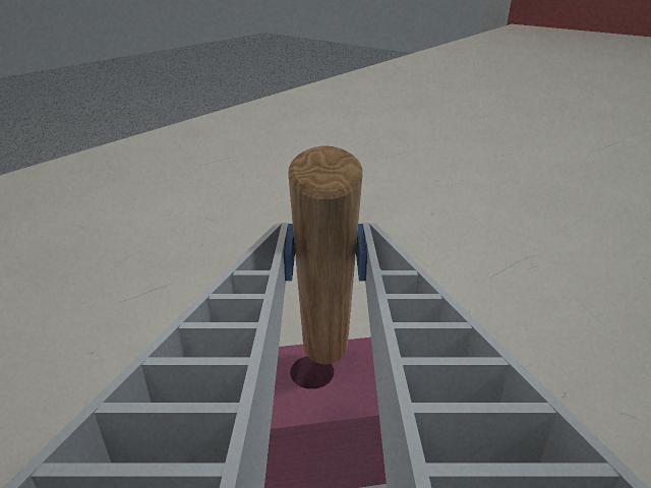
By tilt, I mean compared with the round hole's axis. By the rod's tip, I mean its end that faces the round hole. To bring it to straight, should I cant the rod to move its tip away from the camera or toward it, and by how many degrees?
Tip toward the camera, 21.3°
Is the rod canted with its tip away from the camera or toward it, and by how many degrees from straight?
Tip away from the camera, 21.3°
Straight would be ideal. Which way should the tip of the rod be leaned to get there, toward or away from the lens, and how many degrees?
Toward the lens, 21.3°
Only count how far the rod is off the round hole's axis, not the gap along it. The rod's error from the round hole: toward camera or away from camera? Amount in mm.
Toward camera, 0.7 mm.
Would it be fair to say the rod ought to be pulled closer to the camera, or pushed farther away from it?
pushed
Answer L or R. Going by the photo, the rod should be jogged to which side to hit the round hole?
L
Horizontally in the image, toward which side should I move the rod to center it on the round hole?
The left.
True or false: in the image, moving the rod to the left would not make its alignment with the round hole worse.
True
